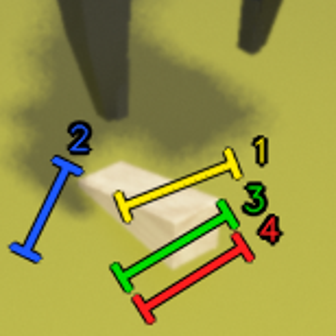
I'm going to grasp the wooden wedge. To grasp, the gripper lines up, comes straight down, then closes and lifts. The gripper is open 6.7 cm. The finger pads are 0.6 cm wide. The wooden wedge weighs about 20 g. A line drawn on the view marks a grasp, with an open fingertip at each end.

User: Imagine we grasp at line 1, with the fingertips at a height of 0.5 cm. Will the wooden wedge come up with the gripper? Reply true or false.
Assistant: false
